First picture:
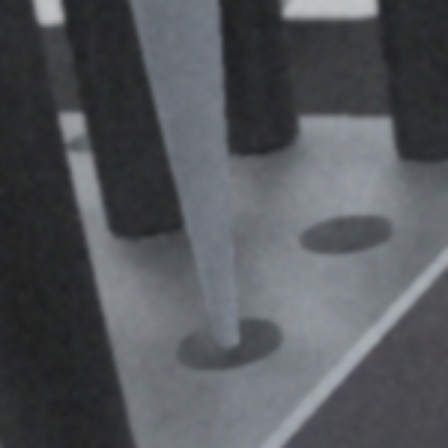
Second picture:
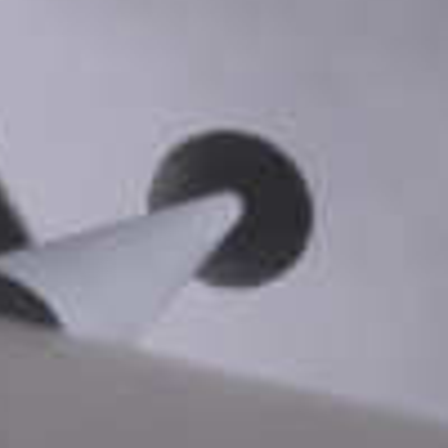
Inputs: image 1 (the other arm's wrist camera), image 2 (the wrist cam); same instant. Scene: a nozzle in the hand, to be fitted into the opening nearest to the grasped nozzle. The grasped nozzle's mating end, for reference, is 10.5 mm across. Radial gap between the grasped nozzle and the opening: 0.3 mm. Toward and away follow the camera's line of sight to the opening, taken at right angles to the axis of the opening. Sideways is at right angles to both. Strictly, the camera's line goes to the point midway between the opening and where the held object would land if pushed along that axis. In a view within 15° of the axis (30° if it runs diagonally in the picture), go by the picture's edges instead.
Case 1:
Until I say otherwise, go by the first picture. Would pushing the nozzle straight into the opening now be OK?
Yes. It's lined up and straight, so guide it straight in.
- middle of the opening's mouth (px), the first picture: [229, 343]
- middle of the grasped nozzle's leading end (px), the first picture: [228, 342]
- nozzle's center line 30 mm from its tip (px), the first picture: [182, 51]
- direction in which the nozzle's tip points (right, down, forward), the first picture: [0.08, 0.84, 0.54]
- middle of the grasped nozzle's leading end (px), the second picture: [226, 207]
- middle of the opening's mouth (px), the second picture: [229, 209]
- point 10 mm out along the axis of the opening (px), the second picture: [191, 230]
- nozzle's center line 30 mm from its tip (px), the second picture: [97, 290]
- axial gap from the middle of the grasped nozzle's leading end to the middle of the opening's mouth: 0 mm
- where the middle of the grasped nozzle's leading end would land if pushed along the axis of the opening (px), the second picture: [227, 206]
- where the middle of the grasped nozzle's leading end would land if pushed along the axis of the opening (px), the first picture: [228, 344]
